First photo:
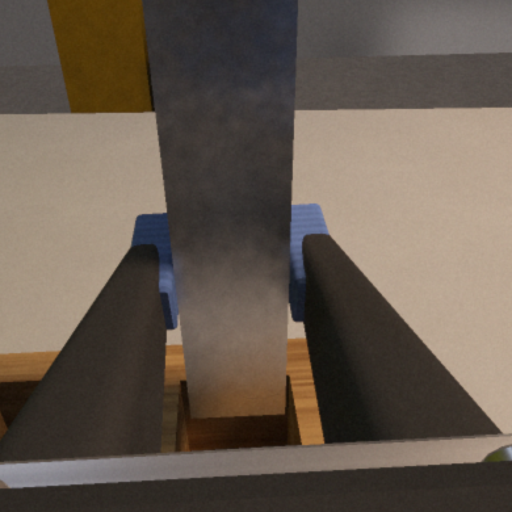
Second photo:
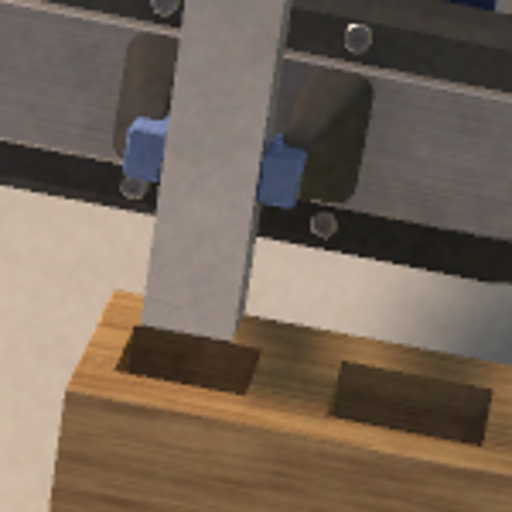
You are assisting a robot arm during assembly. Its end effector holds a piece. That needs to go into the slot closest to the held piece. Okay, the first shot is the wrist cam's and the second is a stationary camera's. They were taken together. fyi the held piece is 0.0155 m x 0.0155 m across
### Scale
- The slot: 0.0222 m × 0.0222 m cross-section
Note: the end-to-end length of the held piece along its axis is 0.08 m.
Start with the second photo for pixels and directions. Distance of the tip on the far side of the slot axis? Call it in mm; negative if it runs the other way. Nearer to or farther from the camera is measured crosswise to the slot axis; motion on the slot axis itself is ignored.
-2.2

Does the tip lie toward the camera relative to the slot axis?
Yes
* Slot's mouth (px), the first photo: [237, 422]
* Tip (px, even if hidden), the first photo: [236, 383]
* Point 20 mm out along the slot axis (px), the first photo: [232, 341]
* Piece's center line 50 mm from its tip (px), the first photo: [224, 103]
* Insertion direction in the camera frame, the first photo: [0.05, 0.85, 0.53]
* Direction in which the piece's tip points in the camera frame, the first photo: [0.04, 0.85, 0.53]
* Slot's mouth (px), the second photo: [189, 360]
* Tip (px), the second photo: [192, 320]
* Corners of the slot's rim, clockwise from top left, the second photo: [134, 324], [262, 349], [245, 396], [113, 370]
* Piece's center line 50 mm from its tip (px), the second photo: [235, 26]
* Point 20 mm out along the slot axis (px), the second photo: [206, 247]
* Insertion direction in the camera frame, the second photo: [-0.15, 0.87, 0.47]
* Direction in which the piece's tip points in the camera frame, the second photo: [-0.14, 0.87, 0.47]
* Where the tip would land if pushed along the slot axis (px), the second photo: [186, 364]
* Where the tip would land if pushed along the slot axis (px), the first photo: [237, 412]

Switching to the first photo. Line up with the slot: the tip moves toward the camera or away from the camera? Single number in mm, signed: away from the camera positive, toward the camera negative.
-2.2

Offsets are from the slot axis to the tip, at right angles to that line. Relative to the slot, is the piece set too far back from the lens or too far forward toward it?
Too far back from the lens, 2.2 mm.
